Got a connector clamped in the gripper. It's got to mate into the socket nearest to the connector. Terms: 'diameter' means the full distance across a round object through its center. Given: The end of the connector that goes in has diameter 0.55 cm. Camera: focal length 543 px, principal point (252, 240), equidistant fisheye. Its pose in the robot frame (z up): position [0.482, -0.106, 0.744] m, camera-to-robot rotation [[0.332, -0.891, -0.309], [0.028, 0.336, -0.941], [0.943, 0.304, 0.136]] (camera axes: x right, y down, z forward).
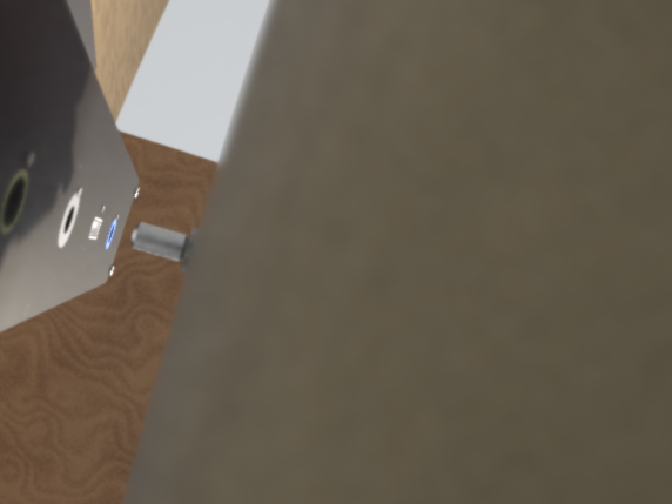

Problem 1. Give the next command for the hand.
Move the connector 1.3 mm down in the image. Then slide it straight in.
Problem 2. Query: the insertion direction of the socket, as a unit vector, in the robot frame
[0.00, 0.00, -1.00]
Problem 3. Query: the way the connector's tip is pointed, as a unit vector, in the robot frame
[-0.03, -0.01, -1.00]
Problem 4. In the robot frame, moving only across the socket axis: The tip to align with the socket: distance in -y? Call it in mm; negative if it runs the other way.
-0.8
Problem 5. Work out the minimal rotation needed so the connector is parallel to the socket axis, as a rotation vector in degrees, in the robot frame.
[0, -2, 0]
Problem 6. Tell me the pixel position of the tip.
(133, 233)
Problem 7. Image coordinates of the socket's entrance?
(68, 219)
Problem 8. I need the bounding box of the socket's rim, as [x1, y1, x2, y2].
[63, 205, 74, 234]
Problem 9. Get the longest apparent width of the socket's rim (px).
30 px
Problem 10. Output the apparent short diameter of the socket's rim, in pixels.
6 px
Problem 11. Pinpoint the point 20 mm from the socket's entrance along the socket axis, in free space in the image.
(162, 250)
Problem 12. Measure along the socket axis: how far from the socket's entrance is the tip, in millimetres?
13.4 mm
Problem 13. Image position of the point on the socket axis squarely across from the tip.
(131, 240)
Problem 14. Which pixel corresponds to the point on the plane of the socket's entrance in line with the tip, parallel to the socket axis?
(71, 213)
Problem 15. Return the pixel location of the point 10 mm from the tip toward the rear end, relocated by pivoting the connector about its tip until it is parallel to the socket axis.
(180, 249)
